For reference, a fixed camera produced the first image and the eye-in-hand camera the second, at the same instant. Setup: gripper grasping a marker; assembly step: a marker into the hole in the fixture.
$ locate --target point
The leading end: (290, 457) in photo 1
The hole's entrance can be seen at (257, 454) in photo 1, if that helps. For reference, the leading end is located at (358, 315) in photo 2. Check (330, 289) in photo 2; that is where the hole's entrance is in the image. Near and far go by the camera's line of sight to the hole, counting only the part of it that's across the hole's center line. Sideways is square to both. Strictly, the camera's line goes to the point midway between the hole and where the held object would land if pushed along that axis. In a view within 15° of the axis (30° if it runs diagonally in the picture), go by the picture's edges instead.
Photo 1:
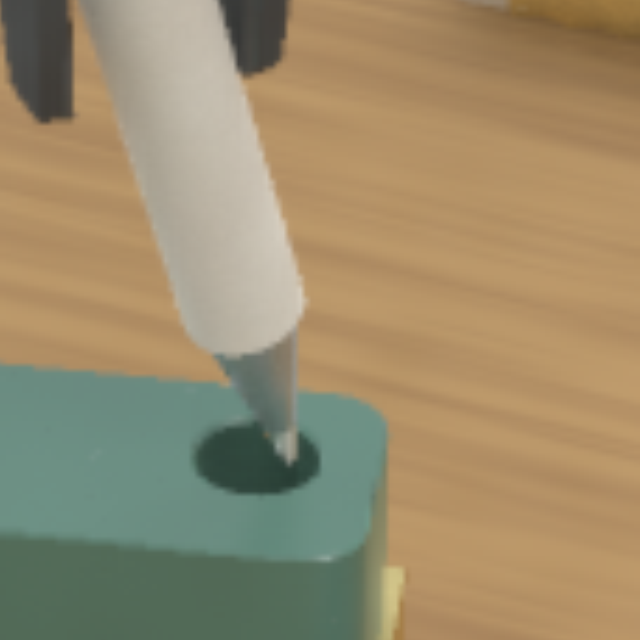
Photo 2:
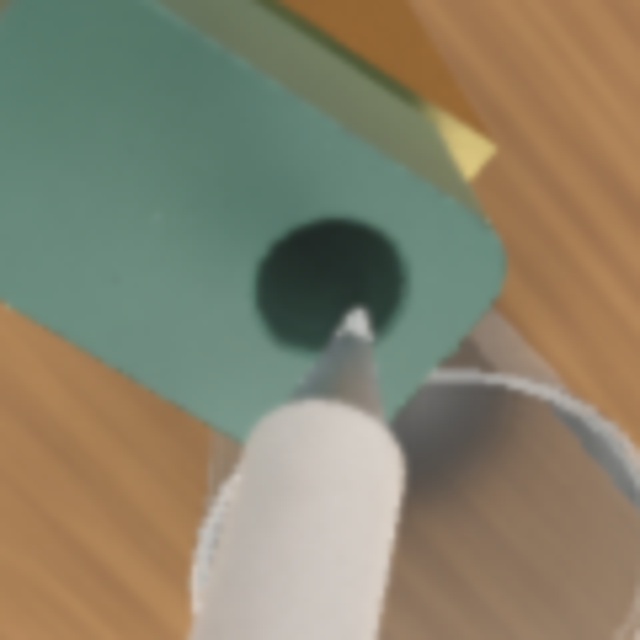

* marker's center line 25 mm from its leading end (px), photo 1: (244, 311)
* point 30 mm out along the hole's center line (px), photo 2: (385, 449)
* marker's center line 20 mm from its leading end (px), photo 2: (331, 431)
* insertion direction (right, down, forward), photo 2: [0.00, -0.48, 0.88]
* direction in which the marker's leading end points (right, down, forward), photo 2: [0.27, -0.54, 0.79]
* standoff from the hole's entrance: 0.4 mm
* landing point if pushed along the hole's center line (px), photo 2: (358, 313)
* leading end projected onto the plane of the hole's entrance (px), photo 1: (290, 460)

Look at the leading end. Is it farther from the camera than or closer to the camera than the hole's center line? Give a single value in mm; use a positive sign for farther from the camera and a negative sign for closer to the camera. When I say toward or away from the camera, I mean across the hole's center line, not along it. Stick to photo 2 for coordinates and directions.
3.6

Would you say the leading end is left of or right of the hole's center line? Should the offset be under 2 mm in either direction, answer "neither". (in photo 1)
right
